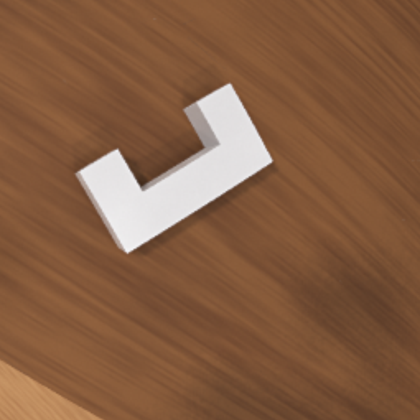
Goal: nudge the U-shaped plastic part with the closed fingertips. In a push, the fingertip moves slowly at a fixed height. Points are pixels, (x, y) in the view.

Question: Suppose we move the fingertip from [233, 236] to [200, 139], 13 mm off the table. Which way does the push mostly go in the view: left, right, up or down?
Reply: up

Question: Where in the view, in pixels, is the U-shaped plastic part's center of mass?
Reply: [178, 173]

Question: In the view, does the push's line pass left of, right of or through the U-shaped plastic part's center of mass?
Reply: Right of it

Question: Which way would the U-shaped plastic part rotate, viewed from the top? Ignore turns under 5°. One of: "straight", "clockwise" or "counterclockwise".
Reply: counterclockwise
